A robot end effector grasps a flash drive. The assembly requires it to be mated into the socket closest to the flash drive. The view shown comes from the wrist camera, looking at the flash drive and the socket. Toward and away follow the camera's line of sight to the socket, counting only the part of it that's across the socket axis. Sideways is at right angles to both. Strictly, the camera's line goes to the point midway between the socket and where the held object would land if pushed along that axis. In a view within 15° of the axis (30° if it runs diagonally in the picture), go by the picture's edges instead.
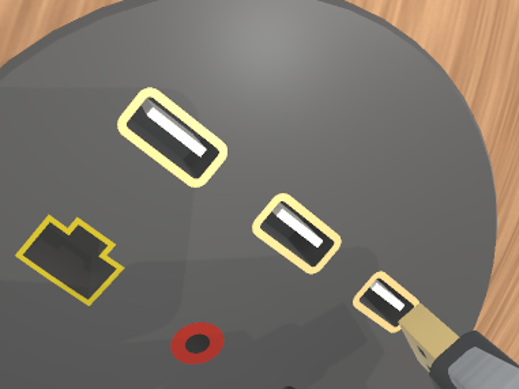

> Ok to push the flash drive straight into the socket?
No. Turn the flash drive 16° counterclockwise, as seen from its rear end. Then slide it straight in.
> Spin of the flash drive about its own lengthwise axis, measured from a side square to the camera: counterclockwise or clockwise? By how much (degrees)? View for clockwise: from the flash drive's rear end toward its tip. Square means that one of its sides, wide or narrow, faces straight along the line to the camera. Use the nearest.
11° clockwise
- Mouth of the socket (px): (387, 303)
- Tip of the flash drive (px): (419, 332)
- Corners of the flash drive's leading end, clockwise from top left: (396, 320), (419, 301), (438, 343), (417, 361)
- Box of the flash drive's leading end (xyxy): [396, 301, 438, 361]
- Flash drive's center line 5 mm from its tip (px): (435, 349)
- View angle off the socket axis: 46°
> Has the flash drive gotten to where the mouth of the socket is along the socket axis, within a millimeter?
No
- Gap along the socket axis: 10.3 mm
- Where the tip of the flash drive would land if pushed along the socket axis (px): (388, 302)
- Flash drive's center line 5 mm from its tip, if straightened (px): (435, 349)
